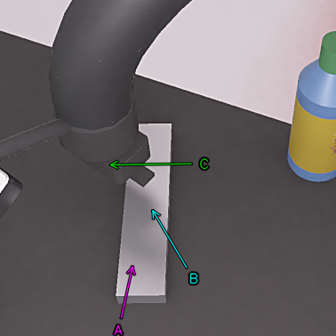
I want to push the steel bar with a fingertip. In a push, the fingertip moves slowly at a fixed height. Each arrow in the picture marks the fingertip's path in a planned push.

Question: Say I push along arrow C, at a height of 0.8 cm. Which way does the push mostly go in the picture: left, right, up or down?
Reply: left

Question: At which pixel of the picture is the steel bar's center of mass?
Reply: [147, 205]

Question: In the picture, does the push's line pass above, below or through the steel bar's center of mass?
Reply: Above it

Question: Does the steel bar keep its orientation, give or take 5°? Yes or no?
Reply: No
